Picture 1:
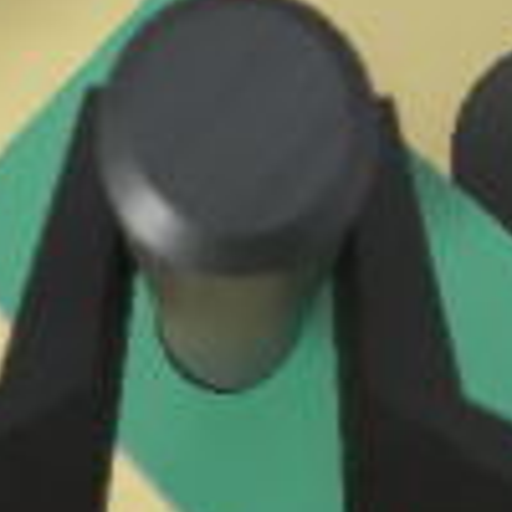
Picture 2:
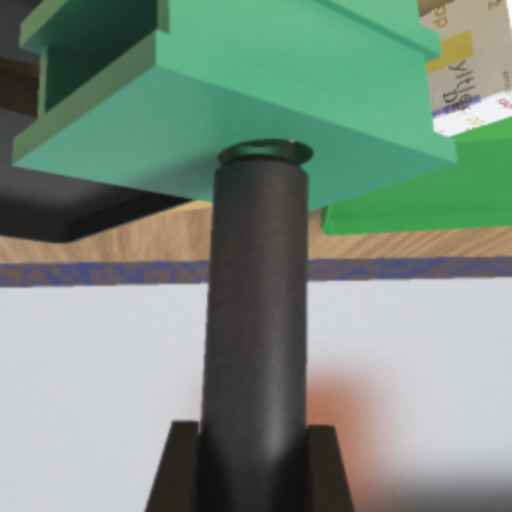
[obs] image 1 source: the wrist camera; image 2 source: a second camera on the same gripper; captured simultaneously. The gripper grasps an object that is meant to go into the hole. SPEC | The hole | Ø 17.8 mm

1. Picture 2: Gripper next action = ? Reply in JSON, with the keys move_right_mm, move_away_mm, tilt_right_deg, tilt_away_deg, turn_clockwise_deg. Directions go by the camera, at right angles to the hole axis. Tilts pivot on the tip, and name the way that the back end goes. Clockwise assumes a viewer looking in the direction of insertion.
{"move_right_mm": 0.8, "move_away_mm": -0.1, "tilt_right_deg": 5, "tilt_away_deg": 0, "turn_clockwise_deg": 0}
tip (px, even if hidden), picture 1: (232, 306)
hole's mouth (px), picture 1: (227, 309)
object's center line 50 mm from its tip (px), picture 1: (235, 235)
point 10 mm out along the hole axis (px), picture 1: (220, 298)
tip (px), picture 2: (261, 166)
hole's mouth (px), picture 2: (265, 156)
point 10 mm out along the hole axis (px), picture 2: (268, 208)
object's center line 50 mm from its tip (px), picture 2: (252, 456)
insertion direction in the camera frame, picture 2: [-0.05, -0.95, 0.30]
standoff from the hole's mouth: 1.8 mm
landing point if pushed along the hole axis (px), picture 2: (261, 157)
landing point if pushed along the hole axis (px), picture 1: (233, 308)
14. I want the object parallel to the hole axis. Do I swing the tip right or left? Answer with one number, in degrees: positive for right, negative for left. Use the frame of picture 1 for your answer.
4.6
